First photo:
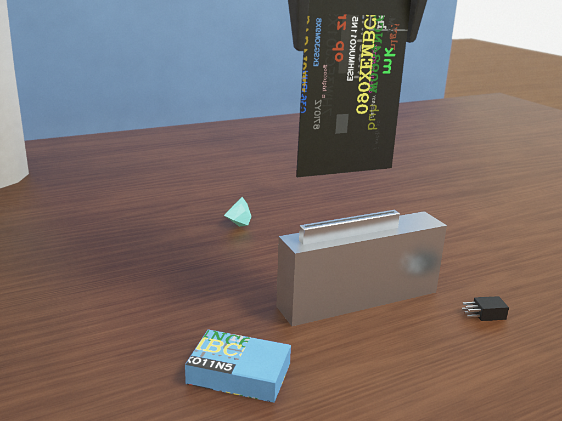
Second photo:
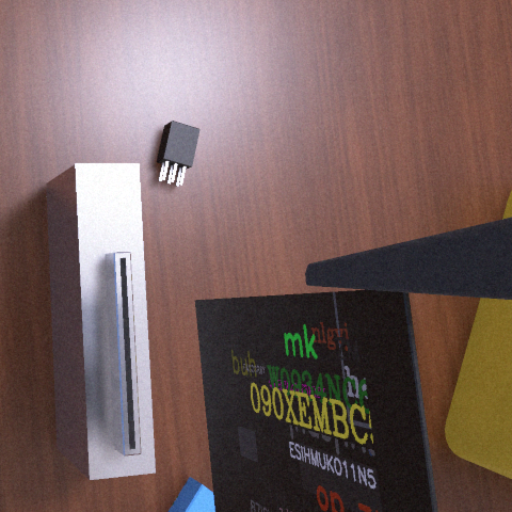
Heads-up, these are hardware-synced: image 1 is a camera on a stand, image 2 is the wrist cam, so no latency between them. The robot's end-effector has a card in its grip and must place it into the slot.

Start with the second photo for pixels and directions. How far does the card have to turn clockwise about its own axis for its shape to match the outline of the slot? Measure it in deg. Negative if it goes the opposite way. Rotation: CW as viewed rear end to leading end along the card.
1.3

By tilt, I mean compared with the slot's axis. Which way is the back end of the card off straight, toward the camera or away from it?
Toward the camera, by 3.5°.

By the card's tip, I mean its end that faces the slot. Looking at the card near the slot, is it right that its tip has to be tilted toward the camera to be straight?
Yes

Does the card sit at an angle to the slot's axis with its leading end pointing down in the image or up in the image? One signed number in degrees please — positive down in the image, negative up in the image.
1.0

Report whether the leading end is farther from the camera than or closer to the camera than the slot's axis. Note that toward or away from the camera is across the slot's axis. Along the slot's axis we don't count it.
Farther

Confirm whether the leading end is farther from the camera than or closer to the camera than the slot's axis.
Farther

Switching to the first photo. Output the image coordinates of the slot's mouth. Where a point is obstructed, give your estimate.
[351, 218]

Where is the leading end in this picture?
[345, 172]

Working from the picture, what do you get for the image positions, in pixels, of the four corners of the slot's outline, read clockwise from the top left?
[305, 225], [392, 211], [394, 212], [306, 227]

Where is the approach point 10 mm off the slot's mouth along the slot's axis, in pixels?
[352, 201]

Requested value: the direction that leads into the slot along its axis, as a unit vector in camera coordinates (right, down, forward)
[-0.03, 0.91, 0.40]

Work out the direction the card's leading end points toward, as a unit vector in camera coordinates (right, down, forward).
[-0.05, 0.94, 0.35]

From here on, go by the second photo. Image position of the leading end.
[206, 407]

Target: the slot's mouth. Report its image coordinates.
[127, 352]

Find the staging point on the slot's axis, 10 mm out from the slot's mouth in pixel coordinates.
[138, 355]

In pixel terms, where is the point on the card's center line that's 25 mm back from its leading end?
[248, 421]

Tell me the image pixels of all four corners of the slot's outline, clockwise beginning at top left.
[119, 259], [125, 259], [135, 446], [129, 447]

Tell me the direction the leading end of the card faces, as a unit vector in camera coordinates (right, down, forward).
[-0.18, 0.15, 0.97]

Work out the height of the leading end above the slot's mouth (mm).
31.2

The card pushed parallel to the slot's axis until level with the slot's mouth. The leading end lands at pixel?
[162, 391]

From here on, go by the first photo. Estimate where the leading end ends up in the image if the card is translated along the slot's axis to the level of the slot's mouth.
[341, 229]
